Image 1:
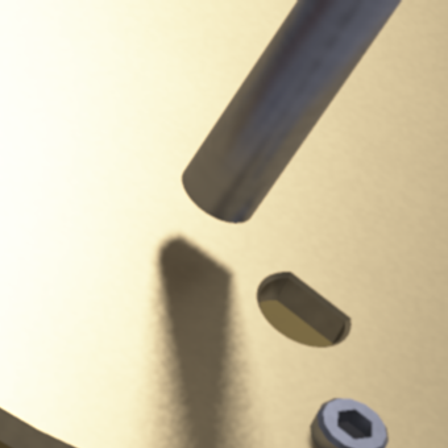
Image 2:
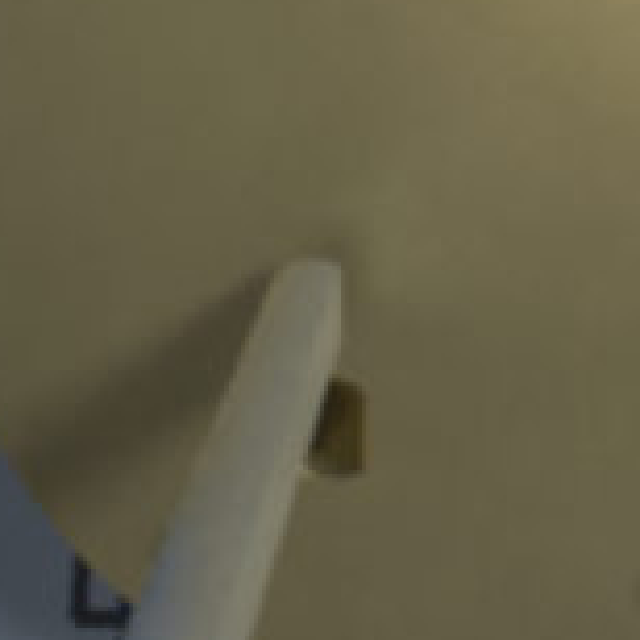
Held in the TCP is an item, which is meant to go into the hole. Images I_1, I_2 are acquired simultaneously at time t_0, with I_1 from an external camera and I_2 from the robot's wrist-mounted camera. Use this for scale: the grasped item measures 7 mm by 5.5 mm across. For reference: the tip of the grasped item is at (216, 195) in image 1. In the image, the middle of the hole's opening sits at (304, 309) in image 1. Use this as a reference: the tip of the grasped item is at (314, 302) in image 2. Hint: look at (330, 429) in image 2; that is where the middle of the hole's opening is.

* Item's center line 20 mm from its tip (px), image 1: (334, 22)
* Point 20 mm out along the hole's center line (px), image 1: (397, 143)
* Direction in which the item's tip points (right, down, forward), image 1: [-0.50, 0.67, 0.55]
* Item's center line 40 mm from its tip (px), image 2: (225, 551)
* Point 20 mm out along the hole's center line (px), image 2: (255, 529)
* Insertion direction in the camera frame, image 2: [0.10, -0.13, 0.99]
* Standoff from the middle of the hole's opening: 4.2 mm
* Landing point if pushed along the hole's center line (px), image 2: (328, 286)
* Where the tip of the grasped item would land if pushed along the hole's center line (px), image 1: (198, 229)
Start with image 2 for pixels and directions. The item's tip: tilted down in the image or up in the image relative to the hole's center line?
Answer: Up
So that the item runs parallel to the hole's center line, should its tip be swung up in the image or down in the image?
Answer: Down
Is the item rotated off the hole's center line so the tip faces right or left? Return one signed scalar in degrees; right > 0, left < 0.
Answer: -7.9
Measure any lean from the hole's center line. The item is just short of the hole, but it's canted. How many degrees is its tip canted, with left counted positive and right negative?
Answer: +7.9°
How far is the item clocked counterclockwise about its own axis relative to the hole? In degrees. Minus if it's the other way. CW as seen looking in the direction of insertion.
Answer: 0.0
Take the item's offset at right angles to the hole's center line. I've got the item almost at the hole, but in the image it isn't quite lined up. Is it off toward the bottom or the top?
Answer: top
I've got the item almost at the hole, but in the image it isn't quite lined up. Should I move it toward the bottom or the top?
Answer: bottom
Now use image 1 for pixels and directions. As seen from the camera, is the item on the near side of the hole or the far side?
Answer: far
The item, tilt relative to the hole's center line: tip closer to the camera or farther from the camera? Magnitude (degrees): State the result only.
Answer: Closer, 6.8°
